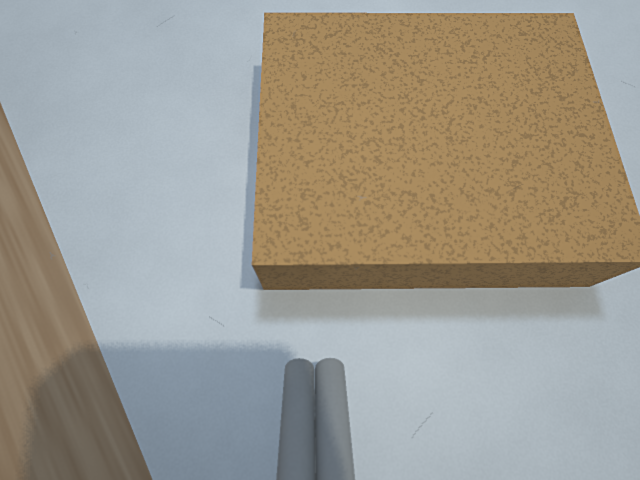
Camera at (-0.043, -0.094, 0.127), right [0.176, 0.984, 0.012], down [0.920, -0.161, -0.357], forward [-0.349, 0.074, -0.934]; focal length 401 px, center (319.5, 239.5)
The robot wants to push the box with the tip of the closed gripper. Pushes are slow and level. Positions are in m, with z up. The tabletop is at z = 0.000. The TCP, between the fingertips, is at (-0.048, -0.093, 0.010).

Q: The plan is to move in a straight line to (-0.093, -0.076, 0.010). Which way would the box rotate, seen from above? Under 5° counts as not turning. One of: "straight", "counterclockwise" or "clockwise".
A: clockwise
